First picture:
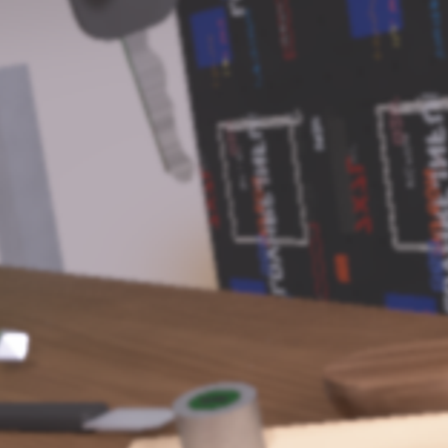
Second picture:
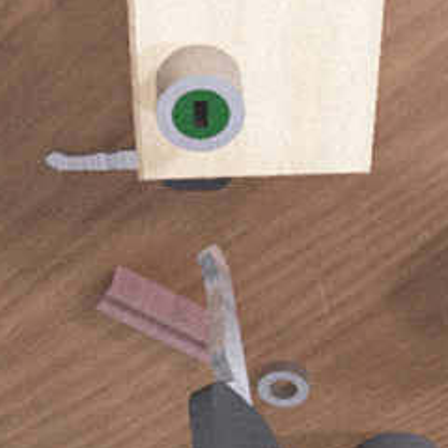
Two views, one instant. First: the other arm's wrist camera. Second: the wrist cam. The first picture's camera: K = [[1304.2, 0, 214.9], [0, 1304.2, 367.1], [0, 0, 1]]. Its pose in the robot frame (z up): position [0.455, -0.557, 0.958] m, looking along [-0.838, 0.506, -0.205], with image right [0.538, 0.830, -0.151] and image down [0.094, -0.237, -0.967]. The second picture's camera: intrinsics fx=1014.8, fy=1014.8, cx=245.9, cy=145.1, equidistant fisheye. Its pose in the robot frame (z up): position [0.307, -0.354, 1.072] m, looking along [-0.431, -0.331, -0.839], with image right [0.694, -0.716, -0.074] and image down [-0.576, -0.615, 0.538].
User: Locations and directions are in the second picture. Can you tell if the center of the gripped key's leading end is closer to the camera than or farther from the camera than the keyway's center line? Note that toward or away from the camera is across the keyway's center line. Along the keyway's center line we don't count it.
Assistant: closer
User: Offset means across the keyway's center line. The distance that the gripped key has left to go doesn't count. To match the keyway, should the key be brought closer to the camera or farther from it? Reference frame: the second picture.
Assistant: Farther
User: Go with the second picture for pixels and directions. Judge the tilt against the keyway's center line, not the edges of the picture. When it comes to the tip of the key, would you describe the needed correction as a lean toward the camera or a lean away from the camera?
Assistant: Away
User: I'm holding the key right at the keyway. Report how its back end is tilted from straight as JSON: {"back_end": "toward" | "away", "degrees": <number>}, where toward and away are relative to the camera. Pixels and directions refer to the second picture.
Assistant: {"back_end": "away", "degrees": 7}
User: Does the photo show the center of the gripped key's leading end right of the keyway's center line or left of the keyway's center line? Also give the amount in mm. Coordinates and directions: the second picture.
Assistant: right, 0.2 mm
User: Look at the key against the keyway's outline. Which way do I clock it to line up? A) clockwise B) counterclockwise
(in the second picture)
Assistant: A
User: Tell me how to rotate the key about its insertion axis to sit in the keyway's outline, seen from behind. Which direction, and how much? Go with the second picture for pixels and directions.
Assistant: Clockwise, 31 degrees
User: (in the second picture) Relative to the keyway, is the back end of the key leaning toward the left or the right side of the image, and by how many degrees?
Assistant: Toward the right side, 3 degrees
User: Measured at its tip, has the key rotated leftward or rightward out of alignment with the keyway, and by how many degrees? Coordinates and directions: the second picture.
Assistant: Leftward, 3°
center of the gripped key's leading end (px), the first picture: (186, 180)
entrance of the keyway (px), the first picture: (214, 399)
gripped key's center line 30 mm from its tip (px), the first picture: (138, 40)
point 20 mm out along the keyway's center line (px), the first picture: (197, 315)
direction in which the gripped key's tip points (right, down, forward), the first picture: [0.31, 0.88, 0.36]
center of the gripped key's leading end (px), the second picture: (210, 250)
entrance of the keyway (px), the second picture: (200, 114)
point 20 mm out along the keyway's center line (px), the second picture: (204, 168)
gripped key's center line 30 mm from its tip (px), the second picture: (232, 395)
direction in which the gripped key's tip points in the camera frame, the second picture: [-0.13, -0.63, 0.76]
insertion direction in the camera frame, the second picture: [-0.07, -0.54, 0.84]
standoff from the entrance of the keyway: 49.4 mm
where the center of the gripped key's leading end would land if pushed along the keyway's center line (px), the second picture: (201, 100)
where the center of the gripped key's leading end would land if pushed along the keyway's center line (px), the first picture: (228, 398)
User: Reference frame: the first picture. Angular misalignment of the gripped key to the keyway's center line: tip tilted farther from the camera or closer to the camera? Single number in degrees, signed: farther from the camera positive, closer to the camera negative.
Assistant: 1
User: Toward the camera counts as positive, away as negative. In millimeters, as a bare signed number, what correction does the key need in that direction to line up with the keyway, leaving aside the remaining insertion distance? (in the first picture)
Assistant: -1.0
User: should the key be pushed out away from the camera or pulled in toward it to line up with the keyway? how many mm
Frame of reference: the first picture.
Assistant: pushed out away from the camera, 1.0 mm
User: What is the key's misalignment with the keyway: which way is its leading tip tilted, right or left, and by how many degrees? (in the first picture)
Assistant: Right, 7 degrees
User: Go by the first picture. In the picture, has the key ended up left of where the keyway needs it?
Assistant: No
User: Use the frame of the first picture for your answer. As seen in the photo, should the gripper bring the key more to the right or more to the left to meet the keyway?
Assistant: It should bring it more to the left.
